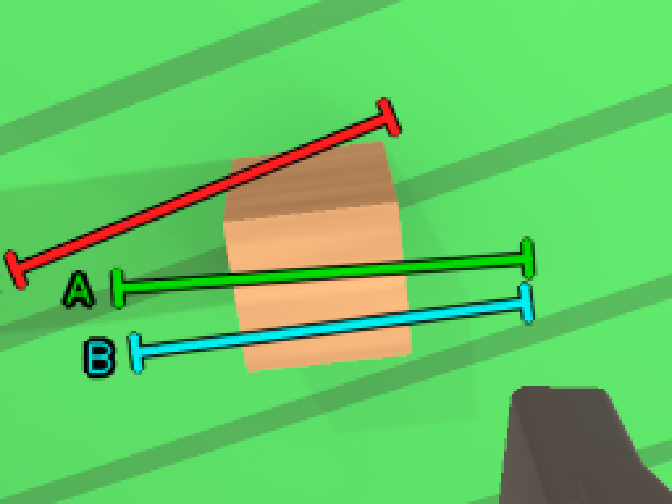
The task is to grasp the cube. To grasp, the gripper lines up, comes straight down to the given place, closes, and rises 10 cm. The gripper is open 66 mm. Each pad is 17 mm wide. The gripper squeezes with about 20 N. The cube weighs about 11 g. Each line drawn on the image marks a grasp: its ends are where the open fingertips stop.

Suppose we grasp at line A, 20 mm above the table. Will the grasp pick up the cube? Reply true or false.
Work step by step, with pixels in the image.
Open fingertips: (117, 288) and (528, 258)
Way in: clear.
The fingers overlap it by 7 mm from their tips.
Width at the pads: 26 mm
Once gripped, the pads press on it head-on.
Weight: about 11 g
Center of mass: (318, 251), 1 mm horizontally from the middle of where it's gripped
The pads can hold that.
Answer: true
